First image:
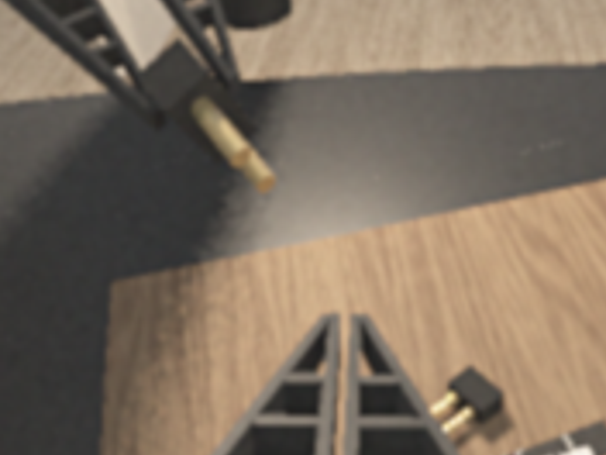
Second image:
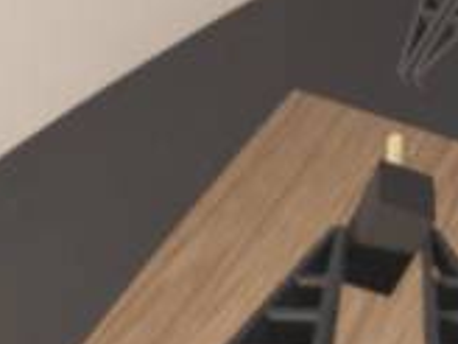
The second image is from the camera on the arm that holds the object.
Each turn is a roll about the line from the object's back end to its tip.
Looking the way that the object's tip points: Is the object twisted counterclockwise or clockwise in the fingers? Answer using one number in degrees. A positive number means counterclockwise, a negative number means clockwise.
-23

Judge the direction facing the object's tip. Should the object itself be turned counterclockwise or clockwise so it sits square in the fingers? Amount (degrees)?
Clockwise, 23°

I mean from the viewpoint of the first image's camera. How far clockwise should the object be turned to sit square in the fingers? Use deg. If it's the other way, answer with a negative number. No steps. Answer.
23

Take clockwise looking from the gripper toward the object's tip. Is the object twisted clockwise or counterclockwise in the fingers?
Clockwise
